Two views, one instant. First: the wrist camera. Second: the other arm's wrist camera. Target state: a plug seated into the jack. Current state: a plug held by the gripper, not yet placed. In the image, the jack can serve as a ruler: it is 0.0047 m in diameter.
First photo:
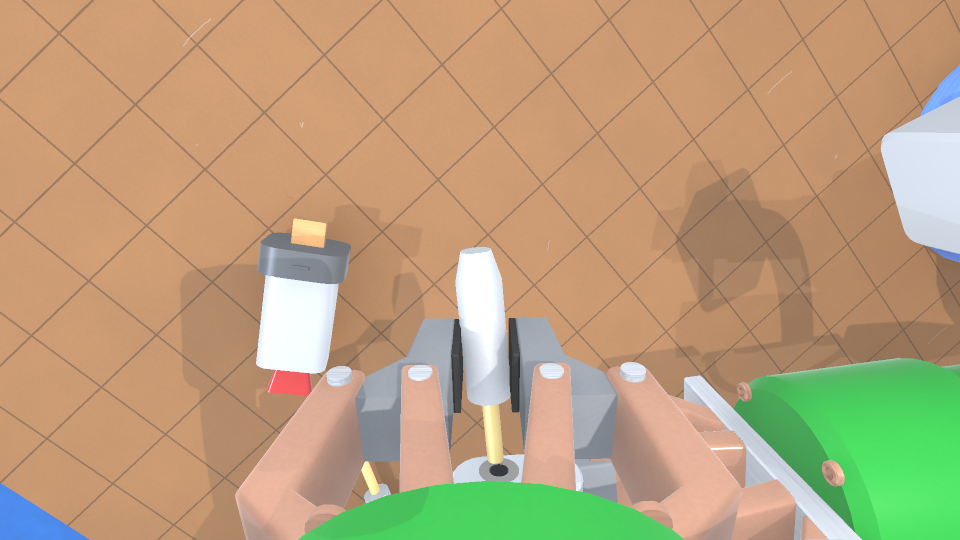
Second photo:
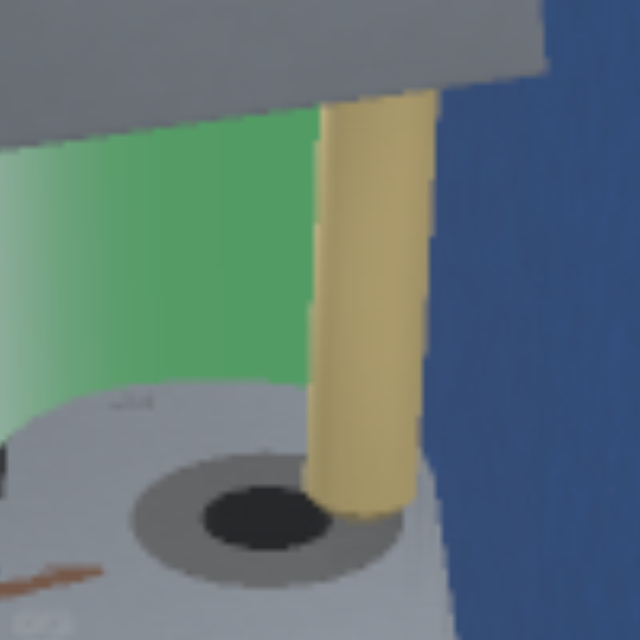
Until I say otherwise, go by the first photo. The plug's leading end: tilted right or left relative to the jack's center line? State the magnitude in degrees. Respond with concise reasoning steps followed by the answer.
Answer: Leading end at [495, 460]
50 mm back along its center line: [477, 264]
If it were straight, that would be at [492, 265]
The difference has a component of 15.3 px left
At about 4.5 px/mm, that's 15.3 / 4.5 = 3.4 mm
Its tail end leans asin(3.4 / 50) = 4° that way, so its leading end points right
=> Right, 4°
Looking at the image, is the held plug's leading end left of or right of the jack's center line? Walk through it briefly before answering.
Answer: Leading end at [495, 460], jack at [498, 470]
Gap along the axis ≈ 0.3 mm
Pushed straight in, it lands at [495, 461]
Its miss has a component of 2.9 px left
Scale that way ≈ 4.1 px/mm
Offset = 2.9 / 4.1 = 0.7 mm
=> Left
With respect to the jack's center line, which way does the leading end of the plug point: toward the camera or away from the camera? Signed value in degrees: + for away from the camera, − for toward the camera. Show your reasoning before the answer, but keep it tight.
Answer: Leading end at [495, 460]
50 mm back along its center line: [477, 264]
If it were straight, that would be at [492, 265]
The difference has a component of 2.0 px away from the camera
At about 1.21 px/mm, that's 2.0 / 1.21 = 1.7 mm
Its tail end leans asin(1.7 / 50) = 2° that way, so its leading end points toward the camera
=> -2
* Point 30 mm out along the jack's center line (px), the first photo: [497, 356]
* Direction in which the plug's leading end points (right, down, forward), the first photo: [0.09, 0.97, 0.24]
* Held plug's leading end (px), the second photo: [359, 504]
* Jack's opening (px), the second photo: [267, 518]
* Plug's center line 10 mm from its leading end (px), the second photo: [372, 243]
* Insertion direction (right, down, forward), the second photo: [0.01, 0.90, 0.44]
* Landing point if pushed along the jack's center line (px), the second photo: [359, 511]
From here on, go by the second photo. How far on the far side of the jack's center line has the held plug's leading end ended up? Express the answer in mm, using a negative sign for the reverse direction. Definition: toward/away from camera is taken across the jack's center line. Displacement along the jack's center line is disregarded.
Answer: 0.6
